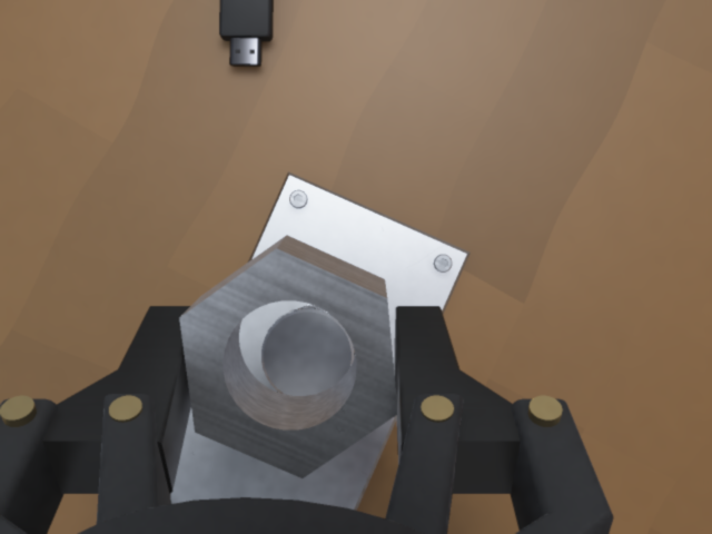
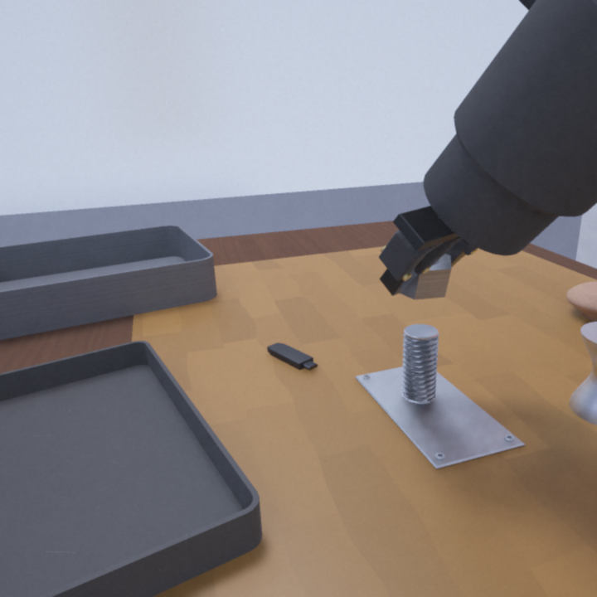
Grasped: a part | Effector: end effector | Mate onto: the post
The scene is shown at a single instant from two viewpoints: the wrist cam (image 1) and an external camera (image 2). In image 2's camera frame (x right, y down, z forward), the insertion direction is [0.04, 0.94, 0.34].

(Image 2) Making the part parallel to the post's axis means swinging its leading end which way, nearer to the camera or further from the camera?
Nearer
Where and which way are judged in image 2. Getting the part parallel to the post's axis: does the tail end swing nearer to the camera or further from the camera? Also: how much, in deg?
6° further
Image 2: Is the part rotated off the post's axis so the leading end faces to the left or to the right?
Left
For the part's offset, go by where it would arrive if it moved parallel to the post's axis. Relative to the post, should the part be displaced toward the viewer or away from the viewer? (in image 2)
Toward the viewer
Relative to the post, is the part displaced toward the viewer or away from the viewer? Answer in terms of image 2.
Away from the viewer
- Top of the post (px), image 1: (307, 356)
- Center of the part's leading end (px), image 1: (298, 339)
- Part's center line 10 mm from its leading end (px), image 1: (293, 354)
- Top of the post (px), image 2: (421, 330)
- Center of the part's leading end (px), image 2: (415, 285)
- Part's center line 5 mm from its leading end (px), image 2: (416, 277)
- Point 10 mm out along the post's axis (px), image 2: (421, 314)
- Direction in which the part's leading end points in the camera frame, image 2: [-0.08, 0.88, 0.46]
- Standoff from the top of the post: 26 mm
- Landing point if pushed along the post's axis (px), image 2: (413, 327)
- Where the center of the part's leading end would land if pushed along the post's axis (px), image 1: (308, 330)
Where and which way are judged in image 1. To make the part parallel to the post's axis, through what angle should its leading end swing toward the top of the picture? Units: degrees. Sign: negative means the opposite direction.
-10
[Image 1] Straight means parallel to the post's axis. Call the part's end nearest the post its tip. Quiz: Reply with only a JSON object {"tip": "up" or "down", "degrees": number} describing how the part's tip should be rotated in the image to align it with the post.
{"tip": "down", "degrees": 10}
